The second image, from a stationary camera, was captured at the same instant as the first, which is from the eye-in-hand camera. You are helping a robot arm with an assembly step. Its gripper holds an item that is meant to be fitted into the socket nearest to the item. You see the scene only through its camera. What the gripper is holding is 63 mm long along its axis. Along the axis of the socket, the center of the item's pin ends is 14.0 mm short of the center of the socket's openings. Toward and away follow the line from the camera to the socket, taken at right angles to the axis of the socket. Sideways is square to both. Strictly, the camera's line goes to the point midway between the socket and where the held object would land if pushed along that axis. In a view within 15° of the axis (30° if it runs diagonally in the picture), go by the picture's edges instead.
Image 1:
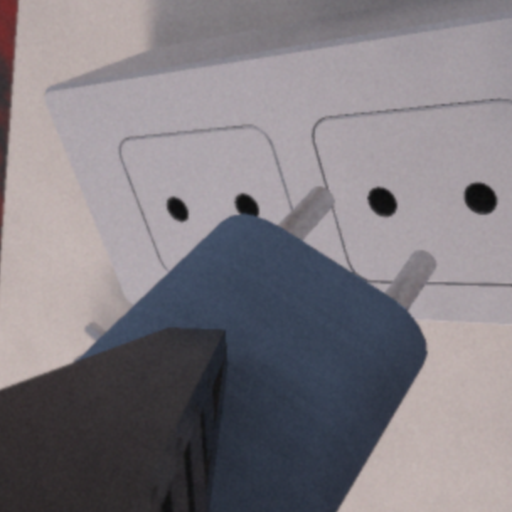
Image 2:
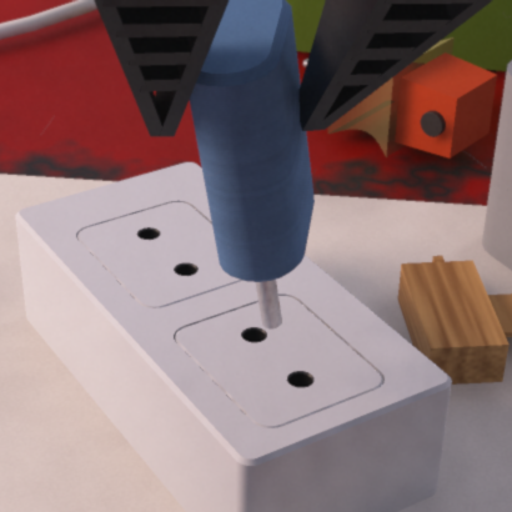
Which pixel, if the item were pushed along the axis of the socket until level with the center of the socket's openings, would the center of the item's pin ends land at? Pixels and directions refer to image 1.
(412, 192)

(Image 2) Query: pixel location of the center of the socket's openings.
(276, 356)

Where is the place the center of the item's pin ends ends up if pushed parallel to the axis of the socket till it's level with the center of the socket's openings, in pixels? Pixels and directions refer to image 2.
(276, 347)

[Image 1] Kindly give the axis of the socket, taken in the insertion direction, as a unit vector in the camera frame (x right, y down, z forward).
[0.45, -0.43, 0.79]

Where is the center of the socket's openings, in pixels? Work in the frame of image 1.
(429, 200)

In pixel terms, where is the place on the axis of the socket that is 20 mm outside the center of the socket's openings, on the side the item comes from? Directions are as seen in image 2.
(279, 281)

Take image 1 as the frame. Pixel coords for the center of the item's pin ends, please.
(374, 227)

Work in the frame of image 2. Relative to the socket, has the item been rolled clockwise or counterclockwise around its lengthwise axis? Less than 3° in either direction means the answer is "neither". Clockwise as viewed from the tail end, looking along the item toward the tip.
Clockwise

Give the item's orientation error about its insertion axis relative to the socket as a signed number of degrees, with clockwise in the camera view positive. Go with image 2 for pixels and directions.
40°

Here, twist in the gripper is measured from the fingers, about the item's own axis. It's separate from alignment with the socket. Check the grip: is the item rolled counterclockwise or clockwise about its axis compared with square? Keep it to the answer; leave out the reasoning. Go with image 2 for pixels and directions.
Clockwise

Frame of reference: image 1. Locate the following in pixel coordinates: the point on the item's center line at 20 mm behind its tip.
(310, 308)

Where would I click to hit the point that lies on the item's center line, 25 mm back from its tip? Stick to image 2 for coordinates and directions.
(263, 200)

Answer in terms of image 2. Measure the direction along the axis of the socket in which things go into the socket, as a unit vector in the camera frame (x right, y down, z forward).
[-0.01, 0.79, 0.61]

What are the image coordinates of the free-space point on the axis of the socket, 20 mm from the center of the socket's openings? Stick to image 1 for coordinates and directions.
(374, 254)

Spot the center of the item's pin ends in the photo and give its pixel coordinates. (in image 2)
(278, 296)

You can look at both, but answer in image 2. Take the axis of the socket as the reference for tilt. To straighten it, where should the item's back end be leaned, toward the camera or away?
It should be leaned away from the camera.

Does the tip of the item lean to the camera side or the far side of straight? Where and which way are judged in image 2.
It leans to the far side, by 4°.

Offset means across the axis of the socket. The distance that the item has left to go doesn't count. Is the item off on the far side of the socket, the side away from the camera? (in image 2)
Yes

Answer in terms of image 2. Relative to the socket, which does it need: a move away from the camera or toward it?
toward

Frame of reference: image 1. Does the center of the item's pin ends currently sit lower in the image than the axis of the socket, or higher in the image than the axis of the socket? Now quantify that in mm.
3 mm higher

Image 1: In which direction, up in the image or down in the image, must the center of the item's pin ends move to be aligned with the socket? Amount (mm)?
3 mm down

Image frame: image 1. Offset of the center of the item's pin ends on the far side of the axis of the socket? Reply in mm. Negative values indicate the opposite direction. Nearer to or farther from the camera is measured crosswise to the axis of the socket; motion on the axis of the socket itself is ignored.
1

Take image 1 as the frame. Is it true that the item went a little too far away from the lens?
Yes
